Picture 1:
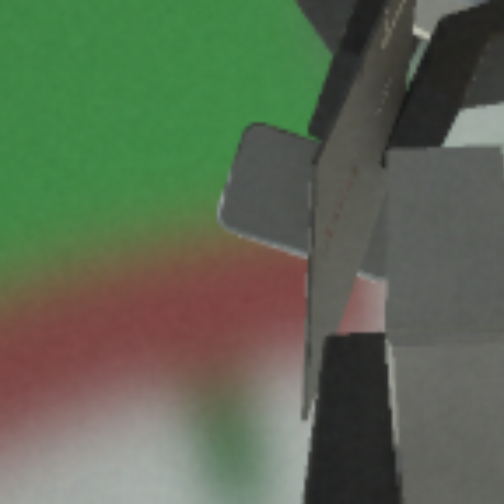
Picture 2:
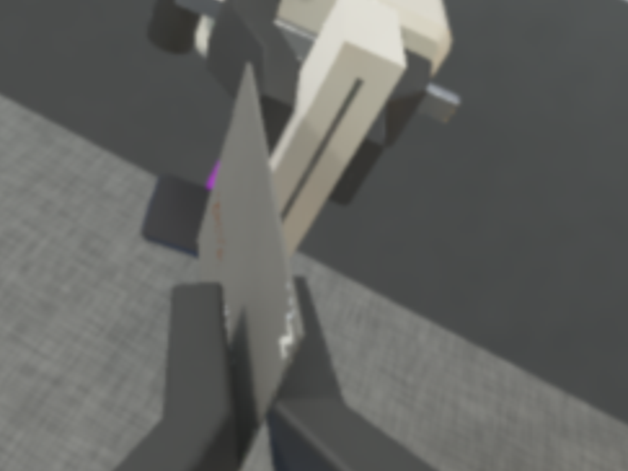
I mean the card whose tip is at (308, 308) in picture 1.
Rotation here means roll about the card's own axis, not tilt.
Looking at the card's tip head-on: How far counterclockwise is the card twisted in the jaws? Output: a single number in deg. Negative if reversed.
16
